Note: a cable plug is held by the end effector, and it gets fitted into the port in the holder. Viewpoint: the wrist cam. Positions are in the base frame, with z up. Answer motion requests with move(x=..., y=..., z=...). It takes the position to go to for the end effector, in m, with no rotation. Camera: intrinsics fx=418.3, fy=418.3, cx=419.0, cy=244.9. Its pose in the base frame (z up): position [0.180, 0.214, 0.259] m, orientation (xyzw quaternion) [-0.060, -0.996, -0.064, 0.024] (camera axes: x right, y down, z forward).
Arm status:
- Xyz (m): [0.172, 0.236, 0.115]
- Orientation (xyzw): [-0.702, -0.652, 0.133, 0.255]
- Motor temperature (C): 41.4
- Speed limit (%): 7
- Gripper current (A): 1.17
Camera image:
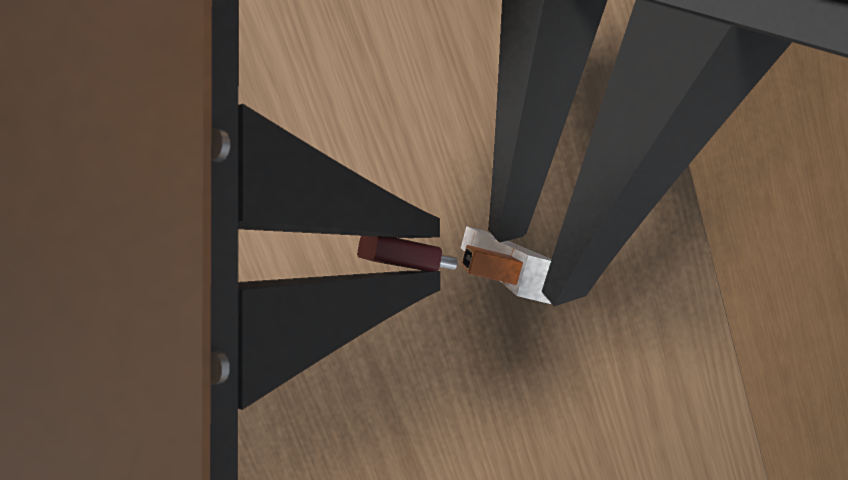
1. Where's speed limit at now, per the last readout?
7%
